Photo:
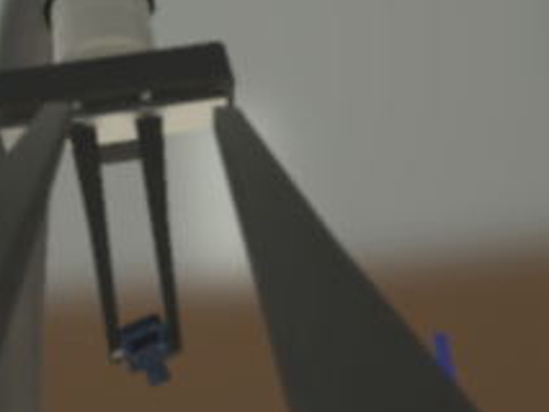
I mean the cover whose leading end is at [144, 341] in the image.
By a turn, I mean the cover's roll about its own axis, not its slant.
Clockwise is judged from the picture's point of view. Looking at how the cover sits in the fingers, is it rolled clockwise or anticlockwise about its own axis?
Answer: anticlockwise
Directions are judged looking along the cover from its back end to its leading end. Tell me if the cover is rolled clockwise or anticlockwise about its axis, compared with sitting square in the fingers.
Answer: clockwise
